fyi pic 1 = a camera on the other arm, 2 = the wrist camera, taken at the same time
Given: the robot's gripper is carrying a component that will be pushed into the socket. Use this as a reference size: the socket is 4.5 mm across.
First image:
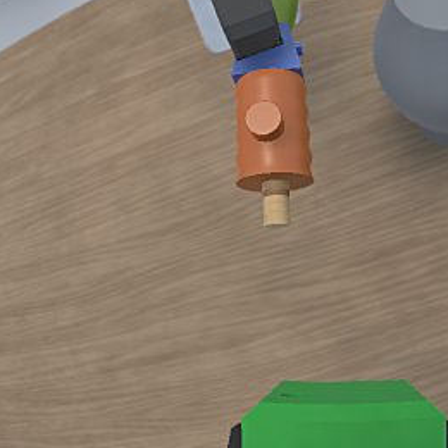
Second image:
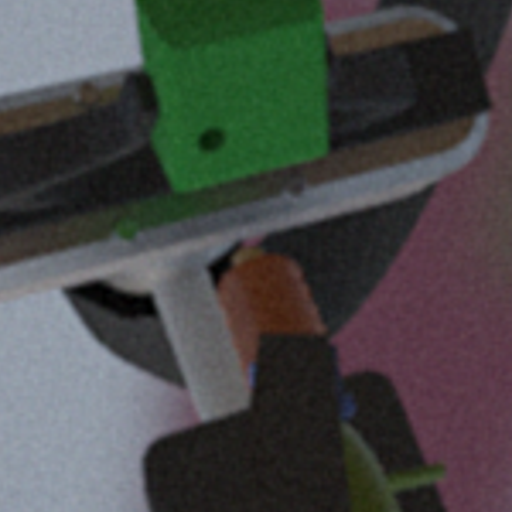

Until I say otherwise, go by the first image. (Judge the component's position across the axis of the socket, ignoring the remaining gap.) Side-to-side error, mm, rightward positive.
-3 mm

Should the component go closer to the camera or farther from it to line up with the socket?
Farther

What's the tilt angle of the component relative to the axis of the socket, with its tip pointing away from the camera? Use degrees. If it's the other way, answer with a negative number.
1.5
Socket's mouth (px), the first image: x=296, y=395
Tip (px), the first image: x=277, y=226
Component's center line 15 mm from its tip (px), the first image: x=272, y=130
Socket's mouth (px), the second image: x=212, y=140
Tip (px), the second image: x=248, y=256
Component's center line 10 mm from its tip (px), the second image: x=266, y=306
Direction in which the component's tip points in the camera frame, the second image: [-0.28, -0.62, 0.74]
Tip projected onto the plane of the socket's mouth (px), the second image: x=196, y=157
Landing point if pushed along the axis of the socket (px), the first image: x=275, y=396

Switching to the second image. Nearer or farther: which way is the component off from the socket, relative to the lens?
Farther

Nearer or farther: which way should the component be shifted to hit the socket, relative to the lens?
Nearer
